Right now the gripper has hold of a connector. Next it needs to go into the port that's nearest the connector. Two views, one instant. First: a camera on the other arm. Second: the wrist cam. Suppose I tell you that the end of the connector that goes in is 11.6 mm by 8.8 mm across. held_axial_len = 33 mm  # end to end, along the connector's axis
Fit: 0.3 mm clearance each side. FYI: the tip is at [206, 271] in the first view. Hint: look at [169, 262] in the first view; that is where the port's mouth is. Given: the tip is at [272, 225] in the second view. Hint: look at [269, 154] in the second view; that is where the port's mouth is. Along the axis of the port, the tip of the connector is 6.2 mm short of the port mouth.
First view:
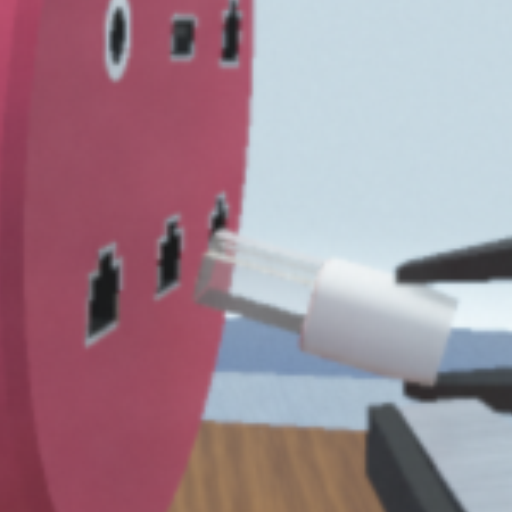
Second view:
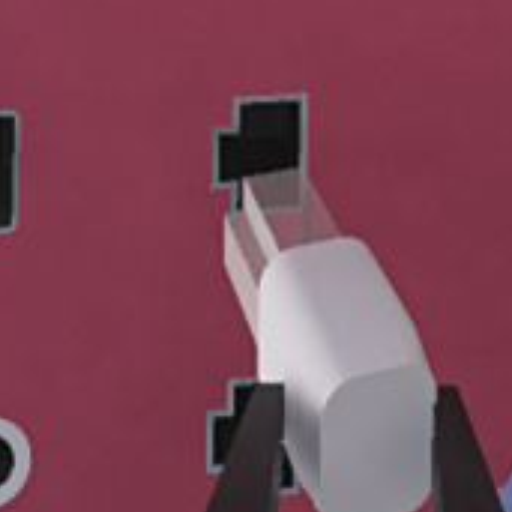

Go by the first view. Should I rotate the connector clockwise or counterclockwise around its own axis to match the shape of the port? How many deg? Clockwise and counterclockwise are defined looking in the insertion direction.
Clockwise, 1°
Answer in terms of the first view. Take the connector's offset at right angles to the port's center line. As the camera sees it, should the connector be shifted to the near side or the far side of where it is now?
the far side
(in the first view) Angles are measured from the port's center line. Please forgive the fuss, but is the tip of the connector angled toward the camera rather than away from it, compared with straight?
Yes
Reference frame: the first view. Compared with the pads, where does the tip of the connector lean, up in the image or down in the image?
Up
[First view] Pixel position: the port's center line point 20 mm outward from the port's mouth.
[313, 276]
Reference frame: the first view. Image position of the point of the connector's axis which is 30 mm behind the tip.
[425, 335]
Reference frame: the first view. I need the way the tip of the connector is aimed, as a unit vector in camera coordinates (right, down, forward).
[-0.93, -0.29, 0.25]
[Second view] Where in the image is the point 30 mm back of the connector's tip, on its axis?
[368, 423]
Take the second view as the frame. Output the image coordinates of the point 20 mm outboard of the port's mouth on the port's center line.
[285, 266]
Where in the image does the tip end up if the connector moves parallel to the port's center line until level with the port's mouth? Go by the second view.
[268, 192]
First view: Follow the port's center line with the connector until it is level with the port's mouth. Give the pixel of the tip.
[161, 266]
